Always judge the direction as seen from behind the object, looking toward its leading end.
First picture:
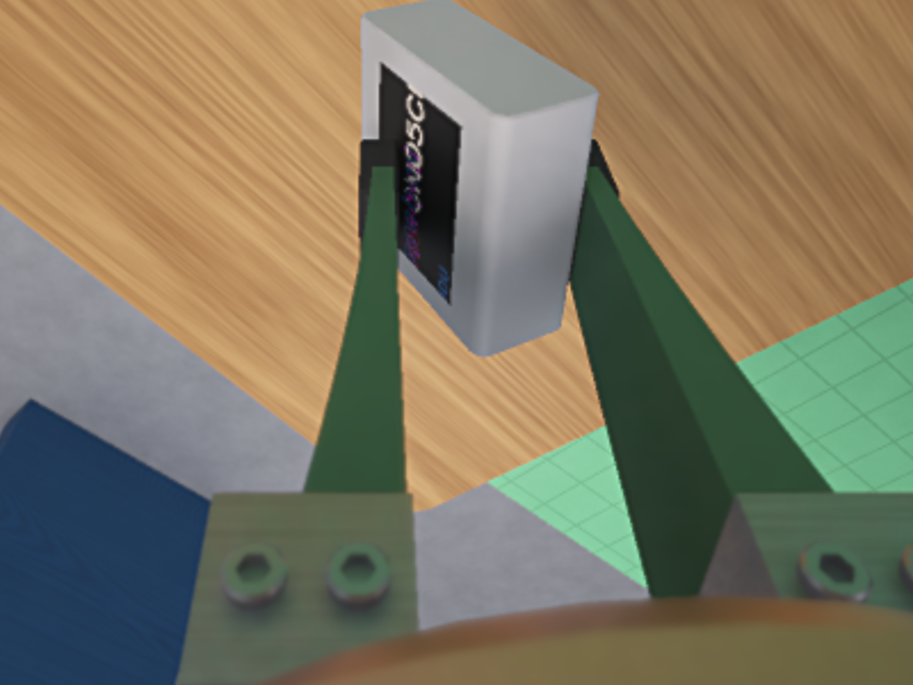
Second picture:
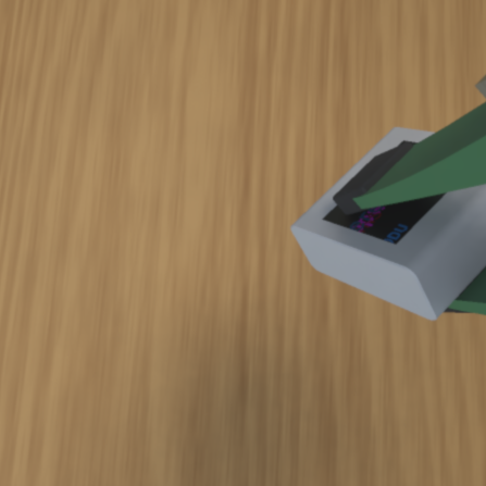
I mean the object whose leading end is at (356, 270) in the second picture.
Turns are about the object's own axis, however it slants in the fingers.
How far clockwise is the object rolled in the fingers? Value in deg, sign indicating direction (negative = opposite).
-27
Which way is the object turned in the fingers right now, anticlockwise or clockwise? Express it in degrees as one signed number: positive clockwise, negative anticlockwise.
-27
